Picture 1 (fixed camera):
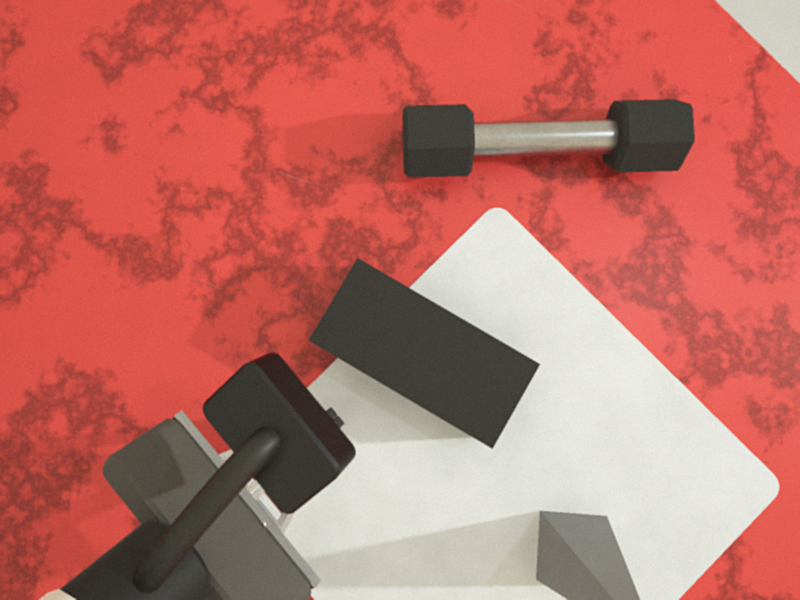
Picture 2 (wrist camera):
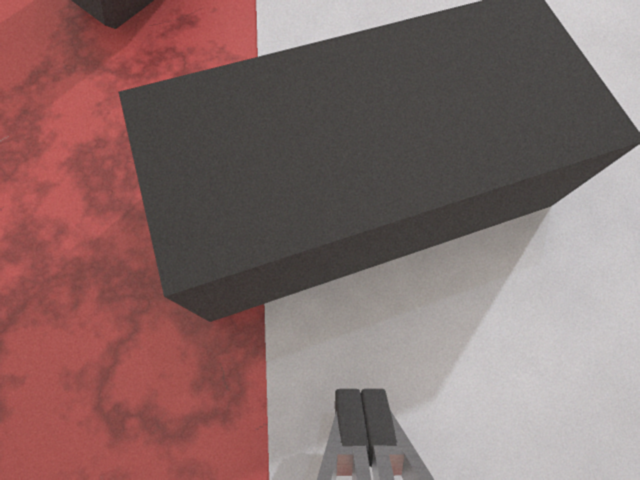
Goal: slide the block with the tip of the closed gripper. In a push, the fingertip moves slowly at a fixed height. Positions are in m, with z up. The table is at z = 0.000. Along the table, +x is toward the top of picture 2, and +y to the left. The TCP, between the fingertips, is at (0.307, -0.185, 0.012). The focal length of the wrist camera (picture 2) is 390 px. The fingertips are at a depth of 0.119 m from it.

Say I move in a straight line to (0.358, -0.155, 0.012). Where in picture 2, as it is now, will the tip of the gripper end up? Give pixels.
(266, 238)

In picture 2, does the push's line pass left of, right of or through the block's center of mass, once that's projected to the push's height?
Left of it

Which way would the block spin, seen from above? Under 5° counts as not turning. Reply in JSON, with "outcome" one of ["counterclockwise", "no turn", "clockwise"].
{"outcome": "clockwise"}

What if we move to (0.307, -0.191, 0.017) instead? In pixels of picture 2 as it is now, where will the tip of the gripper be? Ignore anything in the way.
(382, 398)

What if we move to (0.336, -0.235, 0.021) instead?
(522, 296)
